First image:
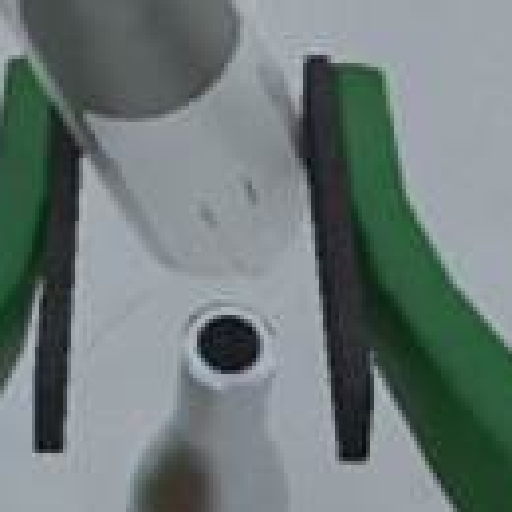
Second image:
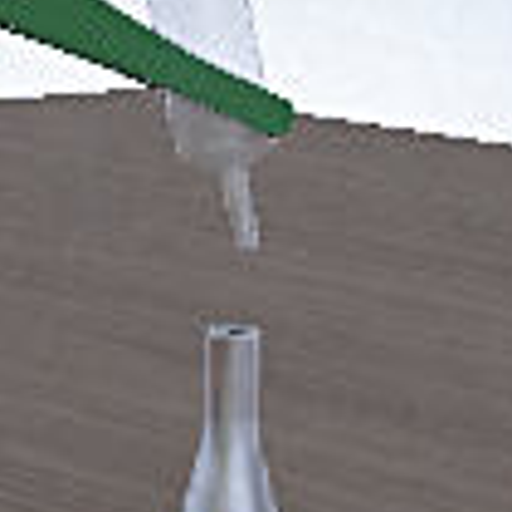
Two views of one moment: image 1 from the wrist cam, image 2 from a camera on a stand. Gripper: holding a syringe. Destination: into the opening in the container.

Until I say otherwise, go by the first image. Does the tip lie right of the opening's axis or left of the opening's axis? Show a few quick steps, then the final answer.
Tip at [255, 256], opening at [229, 344]
Gap along the axis ≈ 11.9 mm
Pushed straight in, it lands at [246, 329]
Its miss has a component of 15.0 px right
Scale that way ≈ 12.01 px/mm
Offset = 15.0 / 12.01 = 1.2 mm
=> right
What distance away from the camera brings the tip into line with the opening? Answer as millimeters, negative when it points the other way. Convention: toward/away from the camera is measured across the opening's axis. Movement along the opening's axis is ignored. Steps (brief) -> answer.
The first image: tip at [255, 256], opening at [229, 344]
The second image: tip at [248, 249], opening at [233, 330]
Let g be the gap along the axis, d the offset away from the first image's camera, and s the offset to the right in the first image
s ≈ 1.2 mm
In the first image it looks 7.0 mm out along the axis: 0.47 g + 0.88 d - 0.01 s = 7.0
In the second image it looks 11.6 mm out along the axis: 0.98 g + 0.05 d - 0.18 s = 11.6
Solving: g = 12.0 mm, d = 1.6 mm
=> -1.6
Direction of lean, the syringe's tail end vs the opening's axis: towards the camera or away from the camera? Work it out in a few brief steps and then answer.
Tip at [255, 256]
30 mm back along its center line: [173, 92]
If it were straight, that would be at [285, 36]
The difference has a component of 59.6 px towards the camera
At about 11.95 px/mm, that's 59.6 / 11.95 = 5.0 mm
Its tail end leans asin(5.0 / 30) = 10° that way, so its tip points away from the camera
=> towards
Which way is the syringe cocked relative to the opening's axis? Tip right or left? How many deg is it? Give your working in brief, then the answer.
Tip at [255, 256]
30 mm back along its center line: [173, 92]
If it were straight, that would be at [285, 36]
The difference has a component of 103.1 px left
At about 14.59 px/mm, that's 103.1 / 14.59 = 7.1 mm
Its tail end leans asin(7.1 / 30) = 14° that way, so its tip points right
=> right, 14 degrees
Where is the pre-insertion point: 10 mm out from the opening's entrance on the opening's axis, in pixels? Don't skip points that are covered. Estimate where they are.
[236, 284]
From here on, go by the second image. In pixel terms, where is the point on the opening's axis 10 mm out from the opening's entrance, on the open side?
[234, 261]
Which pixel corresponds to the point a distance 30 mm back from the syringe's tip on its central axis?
[206, 45]
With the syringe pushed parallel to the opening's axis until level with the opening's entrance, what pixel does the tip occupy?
[246, 331]
